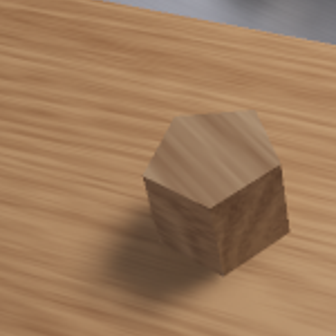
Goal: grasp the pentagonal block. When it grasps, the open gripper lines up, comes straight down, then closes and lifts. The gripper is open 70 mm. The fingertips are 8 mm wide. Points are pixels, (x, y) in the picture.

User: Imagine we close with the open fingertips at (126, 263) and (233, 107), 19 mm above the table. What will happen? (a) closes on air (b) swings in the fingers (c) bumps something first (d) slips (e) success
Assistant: e
